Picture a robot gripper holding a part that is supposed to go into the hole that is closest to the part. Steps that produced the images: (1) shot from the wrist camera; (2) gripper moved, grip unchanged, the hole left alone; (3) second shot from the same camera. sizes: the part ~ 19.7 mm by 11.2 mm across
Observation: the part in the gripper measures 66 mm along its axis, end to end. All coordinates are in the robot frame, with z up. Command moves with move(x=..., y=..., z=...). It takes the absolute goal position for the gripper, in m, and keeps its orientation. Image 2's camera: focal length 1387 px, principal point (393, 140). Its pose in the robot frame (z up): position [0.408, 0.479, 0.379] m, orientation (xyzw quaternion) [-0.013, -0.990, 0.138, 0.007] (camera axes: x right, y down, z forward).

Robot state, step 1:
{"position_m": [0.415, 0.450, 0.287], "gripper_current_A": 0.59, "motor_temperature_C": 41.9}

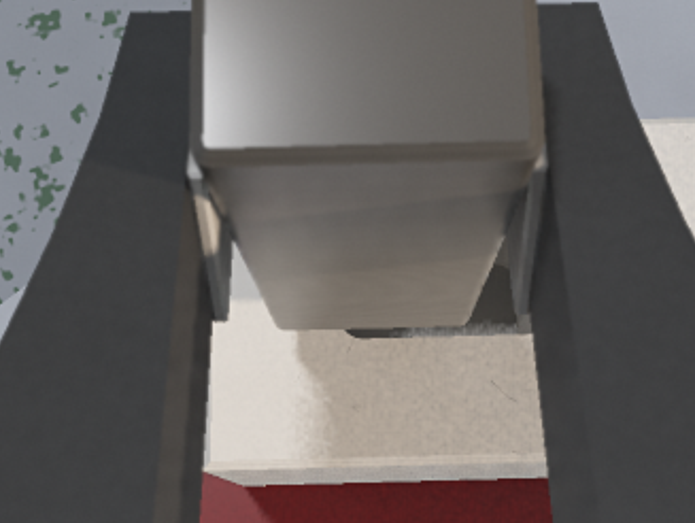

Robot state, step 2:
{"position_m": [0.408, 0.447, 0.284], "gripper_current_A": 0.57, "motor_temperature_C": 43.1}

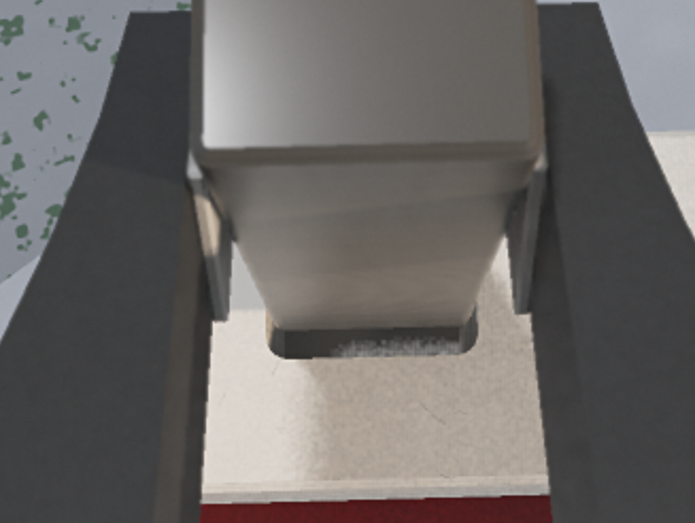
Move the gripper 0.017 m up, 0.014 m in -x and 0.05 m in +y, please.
move(x=0.394, y=0.497, z=0.301)
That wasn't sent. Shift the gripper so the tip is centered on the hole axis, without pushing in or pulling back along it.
move(x=0.408, y=0.448, z=0.284)
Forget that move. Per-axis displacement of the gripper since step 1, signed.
[-0.007, -0.003, -0.003]
